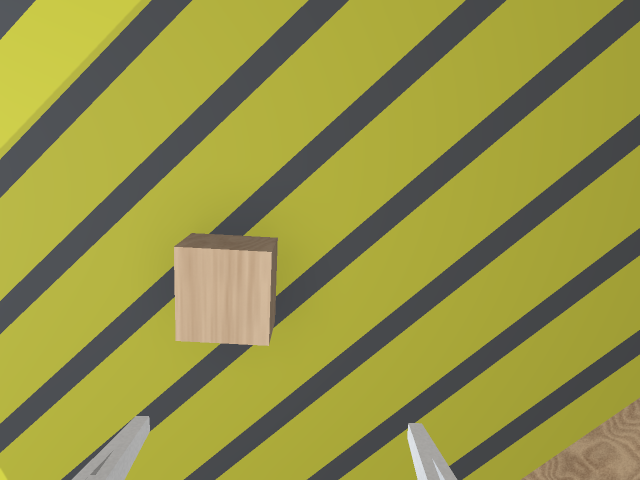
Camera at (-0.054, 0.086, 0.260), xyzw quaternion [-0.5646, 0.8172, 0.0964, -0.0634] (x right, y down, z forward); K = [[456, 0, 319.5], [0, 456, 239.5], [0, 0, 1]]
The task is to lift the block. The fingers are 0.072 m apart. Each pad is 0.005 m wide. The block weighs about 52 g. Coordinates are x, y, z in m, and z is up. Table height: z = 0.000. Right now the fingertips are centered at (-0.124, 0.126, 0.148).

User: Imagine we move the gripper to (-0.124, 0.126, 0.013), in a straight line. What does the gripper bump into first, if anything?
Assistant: The block
